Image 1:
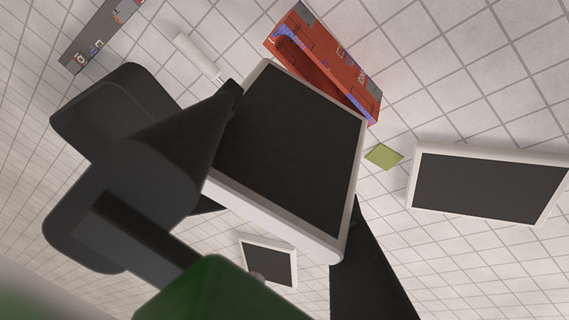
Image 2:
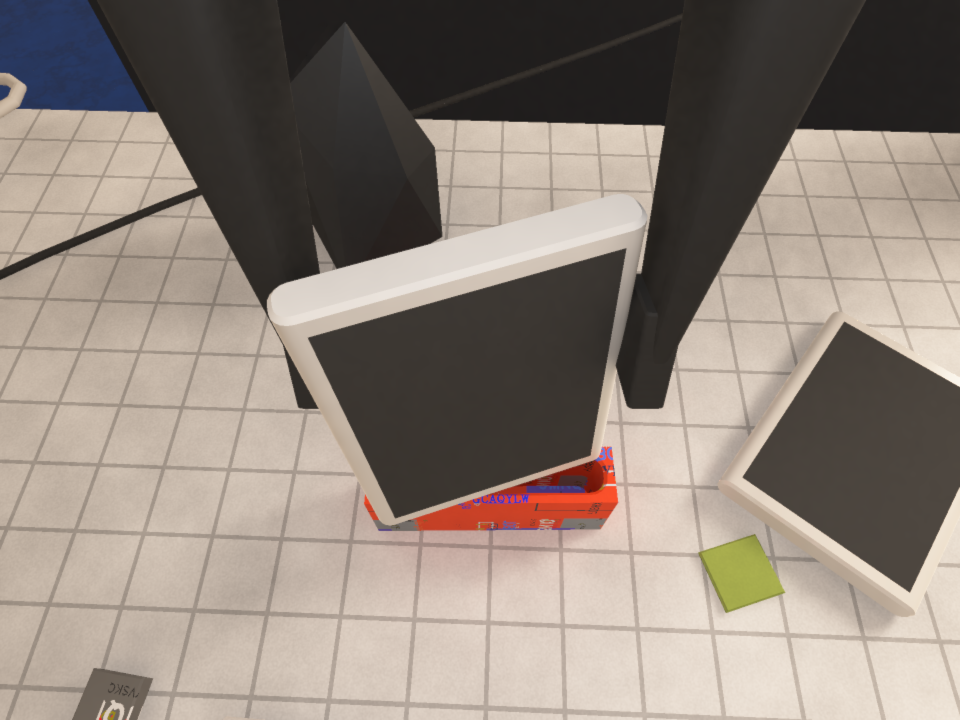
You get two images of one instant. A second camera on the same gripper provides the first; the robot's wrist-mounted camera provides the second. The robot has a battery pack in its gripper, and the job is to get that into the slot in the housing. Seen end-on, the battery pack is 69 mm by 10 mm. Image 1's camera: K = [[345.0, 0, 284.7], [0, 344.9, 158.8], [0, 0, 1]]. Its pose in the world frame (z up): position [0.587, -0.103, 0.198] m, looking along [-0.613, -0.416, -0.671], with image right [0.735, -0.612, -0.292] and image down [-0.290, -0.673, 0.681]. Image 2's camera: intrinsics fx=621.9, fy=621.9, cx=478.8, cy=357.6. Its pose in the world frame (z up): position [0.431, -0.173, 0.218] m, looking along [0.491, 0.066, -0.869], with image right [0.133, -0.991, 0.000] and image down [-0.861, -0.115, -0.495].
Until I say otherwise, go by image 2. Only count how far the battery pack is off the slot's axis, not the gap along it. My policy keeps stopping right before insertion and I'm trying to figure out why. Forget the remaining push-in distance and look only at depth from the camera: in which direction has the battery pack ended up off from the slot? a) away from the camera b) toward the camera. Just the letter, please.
b
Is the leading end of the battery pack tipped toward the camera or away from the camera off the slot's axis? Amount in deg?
toward, 5°
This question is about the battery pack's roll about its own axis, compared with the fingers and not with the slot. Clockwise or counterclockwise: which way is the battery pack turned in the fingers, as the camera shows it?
counterclockwise
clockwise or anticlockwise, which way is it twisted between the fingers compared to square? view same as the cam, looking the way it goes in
anticlockwise
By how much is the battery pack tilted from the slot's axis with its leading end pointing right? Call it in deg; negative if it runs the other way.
+4
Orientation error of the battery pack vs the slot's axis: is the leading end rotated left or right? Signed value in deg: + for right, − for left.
+4
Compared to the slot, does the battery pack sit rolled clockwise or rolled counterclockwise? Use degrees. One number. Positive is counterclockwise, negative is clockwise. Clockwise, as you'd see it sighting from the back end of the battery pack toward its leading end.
+17
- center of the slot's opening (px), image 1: [321, 84]
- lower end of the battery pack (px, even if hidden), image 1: [313, 94]
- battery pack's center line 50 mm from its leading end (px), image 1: [290, 145]
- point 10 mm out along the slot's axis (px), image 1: [317, 94]
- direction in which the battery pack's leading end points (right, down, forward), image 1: [0.27, -0.60, 0.75]
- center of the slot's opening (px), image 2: [490, 474]
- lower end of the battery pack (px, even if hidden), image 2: [490, 478]
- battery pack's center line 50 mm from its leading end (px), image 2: [478, 388]
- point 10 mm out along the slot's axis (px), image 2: [491, 463]
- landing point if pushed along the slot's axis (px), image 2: [490, 486]
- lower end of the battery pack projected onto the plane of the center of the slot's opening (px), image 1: [316, 87]
